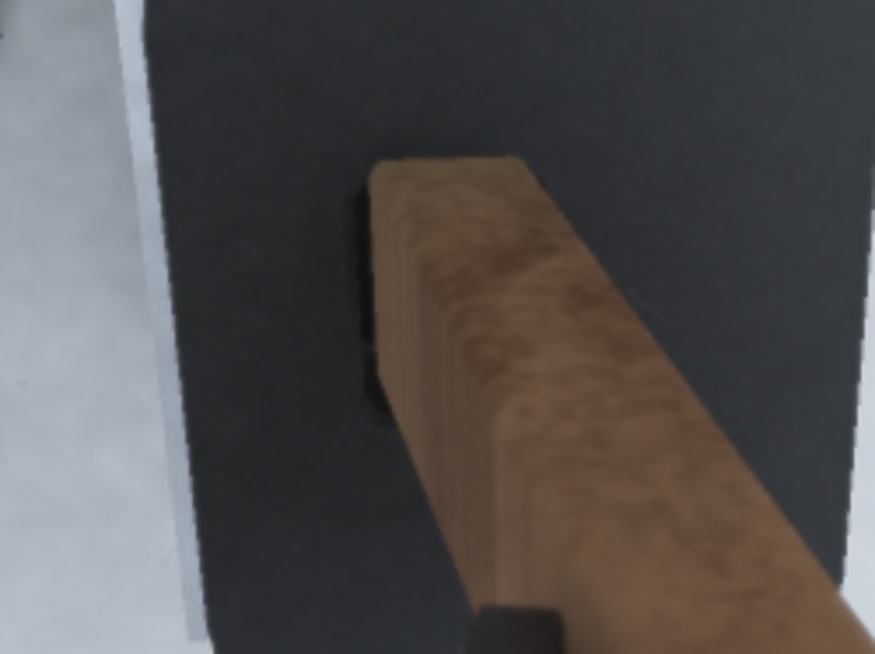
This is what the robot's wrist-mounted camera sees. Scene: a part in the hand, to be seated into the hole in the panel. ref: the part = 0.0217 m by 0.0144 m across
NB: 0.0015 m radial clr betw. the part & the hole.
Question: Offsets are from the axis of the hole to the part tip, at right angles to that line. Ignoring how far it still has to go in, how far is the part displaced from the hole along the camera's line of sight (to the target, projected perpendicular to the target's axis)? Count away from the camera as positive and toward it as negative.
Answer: -4.8 mm

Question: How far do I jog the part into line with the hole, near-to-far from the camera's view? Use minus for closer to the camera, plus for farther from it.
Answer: +4.8 mm

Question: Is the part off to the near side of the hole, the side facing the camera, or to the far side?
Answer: near

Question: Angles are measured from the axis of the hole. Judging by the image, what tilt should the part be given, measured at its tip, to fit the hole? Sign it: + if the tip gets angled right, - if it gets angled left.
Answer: 3.9°

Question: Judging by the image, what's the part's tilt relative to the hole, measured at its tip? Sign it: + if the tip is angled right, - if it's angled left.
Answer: -3.9°

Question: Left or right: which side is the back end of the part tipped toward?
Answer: Right
